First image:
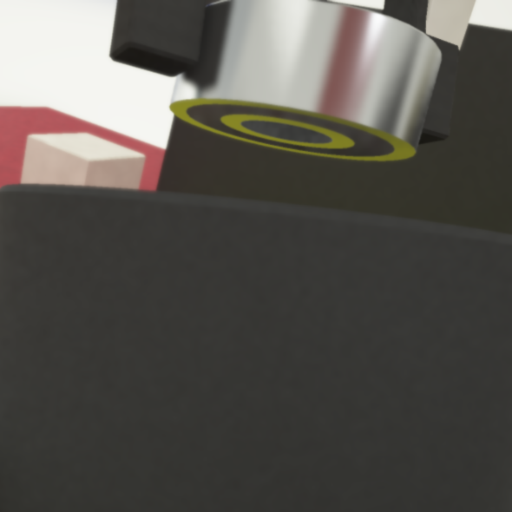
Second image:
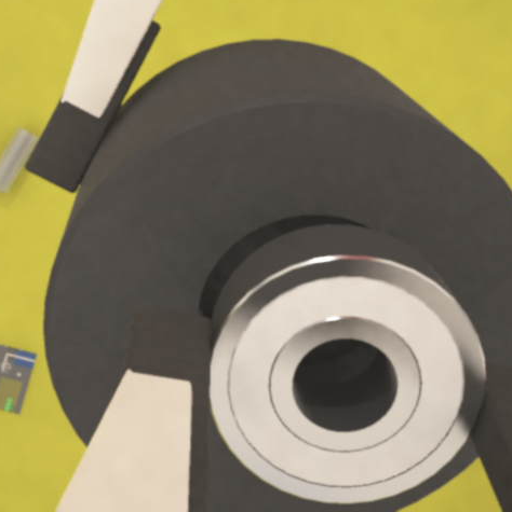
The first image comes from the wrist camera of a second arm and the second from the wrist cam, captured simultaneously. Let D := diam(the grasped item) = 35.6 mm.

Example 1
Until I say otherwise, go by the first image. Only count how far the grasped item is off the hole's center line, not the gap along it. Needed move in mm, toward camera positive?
-3.3 mm
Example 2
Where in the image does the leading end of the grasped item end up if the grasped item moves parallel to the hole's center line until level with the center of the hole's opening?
(273, 219)
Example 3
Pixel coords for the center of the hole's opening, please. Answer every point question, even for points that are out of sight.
(262, 219)
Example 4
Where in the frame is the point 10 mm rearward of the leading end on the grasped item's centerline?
(302, 65)
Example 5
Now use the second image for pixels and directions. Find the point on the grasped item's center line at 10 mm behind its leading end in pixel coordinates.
(341, 374)
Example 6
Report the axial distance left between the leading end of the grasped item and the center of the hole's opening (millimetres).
13.0 mm
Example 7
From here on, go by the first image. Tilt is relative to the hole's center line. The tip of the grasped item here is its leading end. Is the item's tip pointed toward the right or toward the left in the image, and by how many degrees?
Toward the left, 7°
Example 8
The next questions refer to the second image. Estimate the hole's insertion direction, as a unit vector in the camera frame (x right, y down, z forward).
[0.00, -0.34, 0.94]
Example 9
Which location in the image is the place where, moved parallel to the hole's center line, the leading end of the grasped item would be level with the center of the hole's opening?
(316, 298)
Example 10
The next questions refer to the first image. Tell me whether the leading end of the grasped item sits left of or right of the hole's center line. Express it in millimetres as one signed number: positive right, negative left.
1.6
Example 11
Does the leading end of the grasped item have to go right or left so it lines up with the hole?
left
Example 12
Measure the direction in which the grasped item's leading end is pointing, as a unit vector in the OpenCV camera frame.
[-0.23, 0.97, 0.09]
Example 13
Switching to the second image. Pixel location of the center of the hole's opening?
(308, 317)
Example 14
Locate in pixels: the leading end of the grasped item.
(332, 341)
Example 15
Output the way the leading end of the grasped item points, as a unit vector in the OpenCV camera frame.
[0.07, -0.26, 0.96]
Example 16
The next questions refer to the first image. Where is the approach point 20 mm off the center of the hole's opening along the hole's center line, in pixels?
(280, 90)
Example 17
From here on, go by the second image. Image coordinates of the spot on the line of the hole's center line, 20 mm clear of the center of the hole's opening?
(331, 389)
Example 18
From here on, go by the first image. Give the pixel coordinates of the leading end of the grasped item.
(285, 132)
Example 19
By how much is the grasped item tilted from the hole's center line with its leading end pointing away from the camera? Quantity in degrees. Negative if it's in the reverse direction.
1
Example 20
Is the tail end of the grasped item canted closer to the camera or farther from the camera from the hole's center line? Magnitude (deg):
closer, 1°
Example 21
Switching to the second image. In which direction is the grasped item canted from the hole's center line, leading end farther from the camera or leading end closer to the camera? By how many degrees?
farther, 6°
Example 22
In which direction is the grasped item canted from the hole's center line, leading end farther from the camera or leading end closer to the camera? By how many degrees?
farther, 6°
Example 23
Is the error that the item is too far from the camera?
No
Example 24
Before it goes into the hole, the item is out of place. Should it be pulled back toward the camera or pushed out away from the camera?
Pushed out
